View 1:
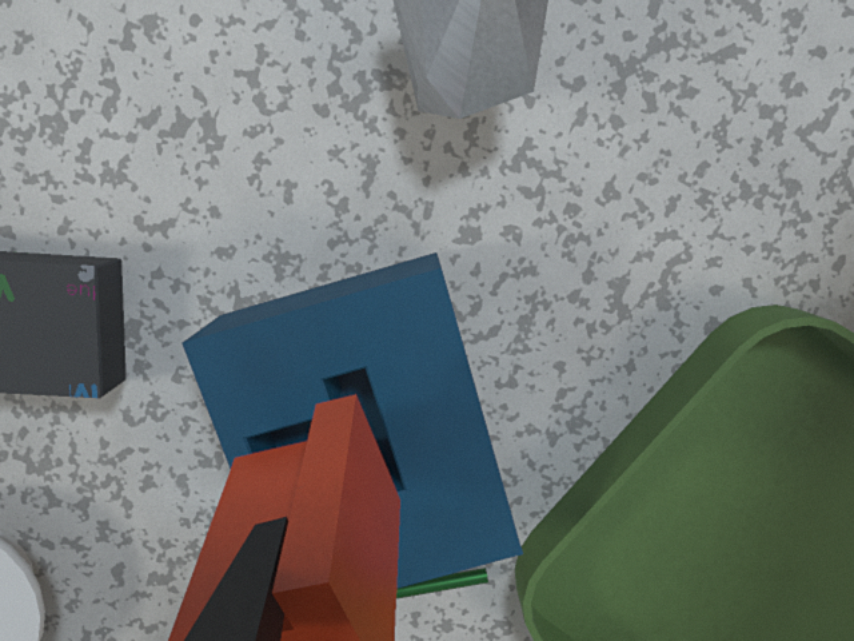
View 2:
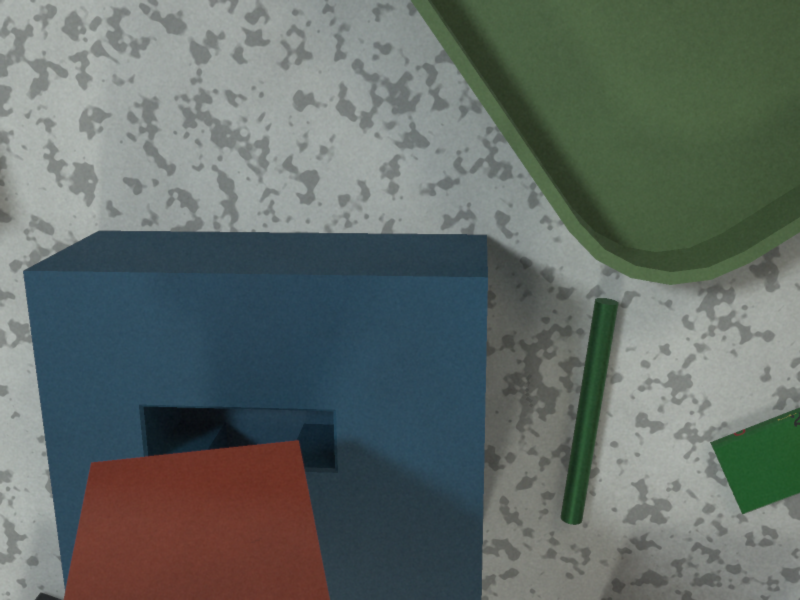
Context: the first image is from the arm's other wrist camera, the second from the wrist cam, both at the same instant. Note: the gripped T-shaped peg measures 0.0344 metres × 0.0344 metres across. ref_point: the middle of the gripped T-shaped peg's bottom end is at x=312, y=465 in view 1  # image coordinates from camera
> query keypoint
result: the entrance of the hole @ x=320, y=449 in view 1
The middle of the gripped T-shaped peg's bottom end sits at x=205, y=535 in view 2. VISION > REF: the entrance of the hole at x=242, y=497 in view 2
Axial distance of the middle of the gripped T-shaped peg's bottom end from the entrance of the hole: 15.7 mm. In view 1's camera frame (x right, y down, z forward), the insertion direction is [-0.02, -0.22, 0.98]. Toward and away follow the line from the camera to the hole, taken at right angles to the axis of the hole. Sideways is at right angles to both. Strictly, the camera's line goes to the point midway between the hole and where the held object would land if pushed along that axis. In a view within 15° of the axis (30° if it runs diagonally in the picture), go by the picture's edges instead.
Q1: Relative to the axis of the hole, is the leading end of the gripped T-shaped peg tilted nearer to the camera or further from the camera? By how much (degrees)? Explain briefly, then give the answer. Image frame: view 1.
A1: If it were straight, the gripped T-shaped peg would be seen about 26° from end-on
It's seen about 43° from end-on
Its back end leans 43 - 26 = 17° further from the camera, so its leading end points nearer to the camera
Final answer: 17° nearer
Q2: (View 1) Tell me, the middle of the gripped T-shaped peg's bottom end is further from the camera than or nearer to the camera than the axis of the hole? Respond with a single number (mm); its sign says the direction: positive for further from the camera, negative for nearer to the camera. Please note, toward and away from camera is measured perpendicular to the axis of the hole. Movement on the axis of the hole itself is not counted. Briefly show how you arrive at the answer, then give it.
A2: View 1: leading end at x=312, y=465, hole at x=320, y=449
View 2: leading end at x=205, y=535, hole at x=242, y=497
Let g be the gap along the axis, d the offset away from view 1's camera, and s the offset to the right in view 1
s ≈ -0.7 mm
In view 1 it looks 4.2 mm out along the axis: 0.42 g + 0.91 d = 4.2
In view 2 it looks 8.6 mm out along the axis: 0.53 g + 0.12 d - 0.84 s = 8.6
Solving: g = 15.7 mm, d = -2.6 mm
Final answer: -2.6
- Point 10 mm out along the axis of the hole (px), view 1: x=315, y=465
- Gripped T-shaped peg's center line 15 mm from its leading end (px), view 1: x=302, y=511
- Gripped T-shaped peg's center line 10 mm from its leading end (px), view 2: x=205, y=571
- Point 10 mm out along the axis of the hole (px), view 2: x=228, y=524
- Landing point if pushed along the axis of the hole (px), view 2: x=229, y=492
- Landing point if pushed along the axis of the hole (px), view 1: x=321, y=439
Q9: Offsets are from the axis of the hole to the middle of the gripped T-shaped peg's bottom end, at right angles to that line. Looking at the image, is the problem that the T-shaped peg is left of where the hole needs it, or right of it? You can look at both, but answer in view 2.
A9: It's left of it.
